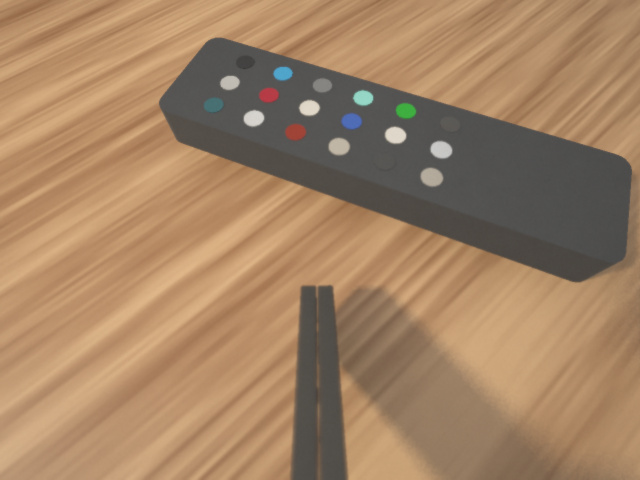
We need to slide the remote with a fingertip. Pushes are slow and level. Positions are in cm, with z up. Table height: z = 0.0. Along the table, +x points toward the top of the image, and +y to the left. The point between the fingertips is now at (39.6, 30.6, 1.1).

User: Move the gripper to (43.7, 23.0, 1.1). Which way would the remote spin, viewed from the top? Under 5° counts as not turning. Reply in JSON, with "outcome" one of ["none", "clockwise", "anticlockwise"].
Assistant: {"outcome": "anticlockwise"}

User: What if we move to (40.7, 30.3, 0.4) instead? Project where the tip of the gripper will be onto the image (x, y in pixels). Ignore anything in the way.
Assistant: (327, 281)

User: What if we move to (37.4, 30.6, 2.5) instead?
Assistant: (316, 386)
